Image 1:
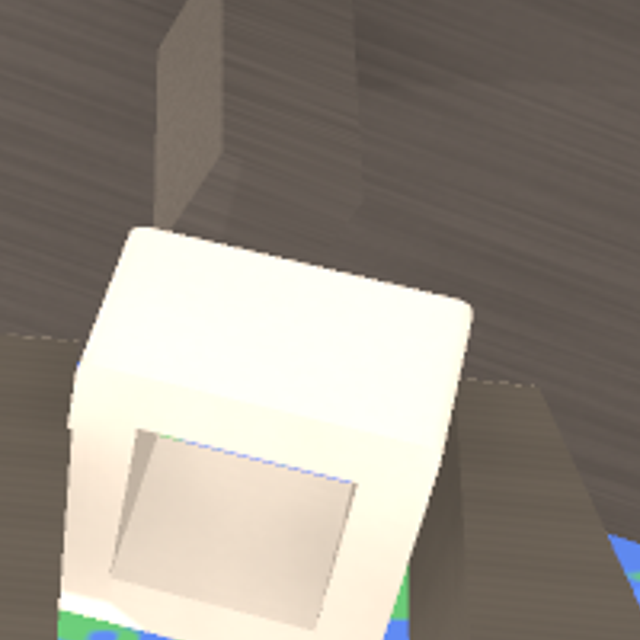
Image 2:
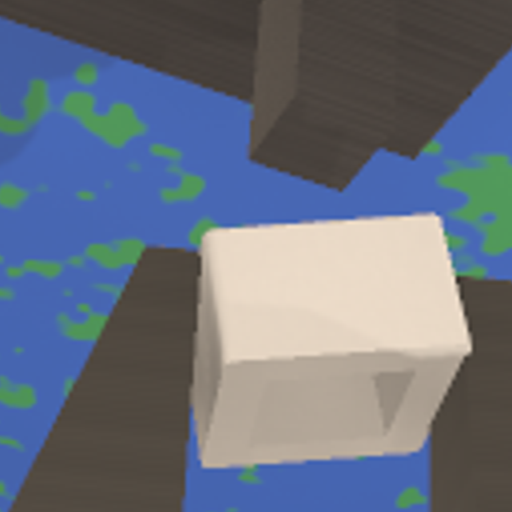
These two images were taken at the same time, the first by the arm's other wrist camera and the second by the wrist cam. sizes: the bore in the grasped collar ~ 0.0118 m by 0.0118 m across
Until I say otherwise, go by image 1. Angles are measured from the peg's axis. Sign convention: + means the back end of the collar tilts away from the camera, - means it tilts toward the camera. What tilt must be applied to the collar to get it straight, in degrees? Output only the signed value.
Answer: +7
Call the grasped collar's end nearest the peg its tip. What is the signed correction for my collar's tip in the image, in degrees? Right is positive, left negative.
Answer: -12°
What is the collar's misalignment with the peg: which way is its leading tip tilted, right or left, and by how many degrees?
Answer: Right, 12 degrees
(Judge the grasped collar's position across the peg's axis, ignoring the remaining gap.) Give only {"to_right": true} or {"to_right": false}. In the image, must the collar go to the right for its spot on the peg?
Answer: {"to_right": false}
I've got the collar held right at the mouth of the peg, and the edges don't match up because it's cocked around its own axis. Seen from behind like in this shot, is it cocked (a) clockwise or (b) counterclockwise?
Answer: b
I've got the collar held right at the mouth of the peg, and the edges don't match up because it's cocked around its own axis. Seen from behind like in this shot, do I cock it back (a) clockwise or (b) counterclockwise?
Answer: a
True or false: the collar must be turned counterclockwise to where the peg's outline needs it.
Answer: False
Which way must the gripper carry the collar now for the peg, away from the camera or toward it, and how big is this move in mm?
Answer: Away from the camera, 1.2 mm.
